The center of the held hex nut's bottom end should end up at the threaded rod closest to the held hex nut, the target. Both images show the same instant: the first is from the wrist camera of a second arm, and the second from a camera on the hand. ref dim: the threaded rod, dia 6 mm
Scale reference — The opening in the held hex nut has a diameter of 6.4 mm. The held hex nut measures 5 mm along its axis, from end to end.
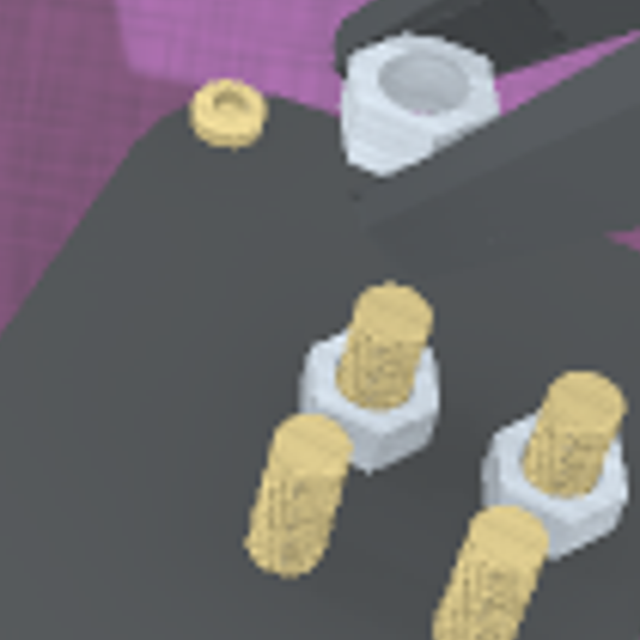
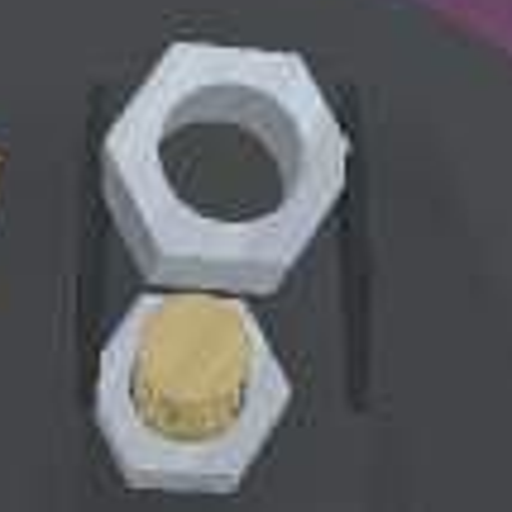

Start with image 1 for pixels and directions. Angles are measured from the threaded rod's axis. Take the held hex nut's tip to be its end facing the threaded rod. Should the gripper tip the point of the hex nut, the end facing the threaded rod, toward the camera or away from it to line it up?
Away from it
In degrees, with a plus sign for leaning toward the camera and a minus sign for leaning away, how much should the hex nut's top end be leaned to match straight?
+6°
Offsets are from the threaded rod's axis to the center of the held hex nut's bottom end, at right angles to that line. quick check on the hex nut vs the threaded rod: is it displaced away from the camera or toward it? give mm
toward the camera, 0.8 mm
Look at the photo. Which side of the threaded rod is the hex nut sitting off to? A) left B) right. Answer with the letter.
A
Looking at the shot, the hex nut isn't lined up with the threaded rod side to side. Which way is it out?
Left
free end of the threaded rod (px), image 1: [394, 313]
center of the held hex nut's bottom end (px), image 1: [410, 139]
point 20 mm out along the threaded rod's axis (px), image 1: [449, 131]
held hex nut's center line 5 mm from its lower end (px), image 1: [424, 84]
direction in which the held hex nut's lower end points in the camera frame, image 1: [-0.05, 0.59, 0.81]
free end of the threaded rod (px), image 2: [194, 347]
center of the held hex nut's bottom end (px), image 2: [213, 186]
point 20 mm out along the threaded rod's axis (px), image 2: [211, 235]
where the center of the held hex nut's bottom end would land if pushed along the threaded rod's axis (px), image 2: [196, 299]
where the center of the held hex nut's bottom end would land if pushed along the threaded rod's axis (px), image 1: [360, 312]
